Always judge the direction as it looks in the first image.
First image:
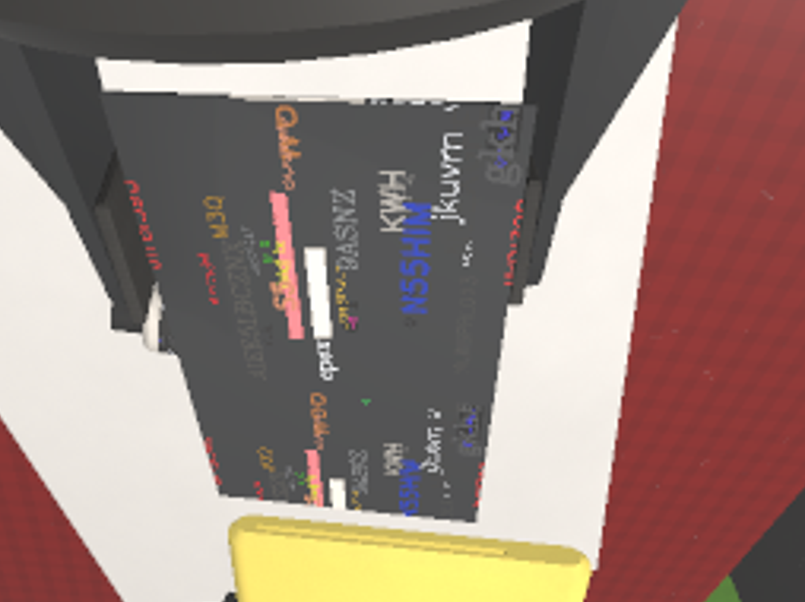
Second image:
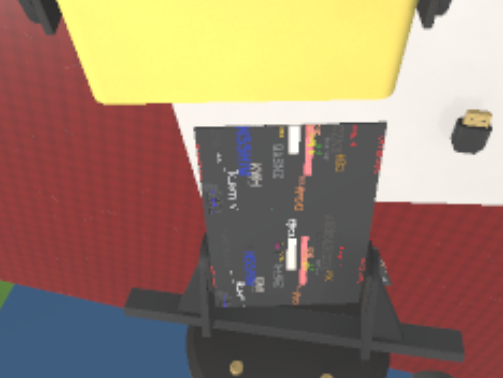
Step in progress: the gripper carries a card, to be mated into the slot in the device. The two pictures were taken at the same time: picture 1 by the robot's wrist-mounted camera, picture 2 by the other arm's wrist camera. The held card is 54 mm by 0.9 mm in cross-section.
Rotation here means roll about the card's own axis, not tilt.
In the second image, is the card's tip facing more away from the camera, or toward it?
Toward
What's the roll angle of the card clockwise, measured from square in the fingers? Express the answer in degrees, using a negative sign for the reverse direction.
10
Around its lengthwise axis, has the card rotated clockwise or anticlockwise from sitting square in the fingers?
Clockwise
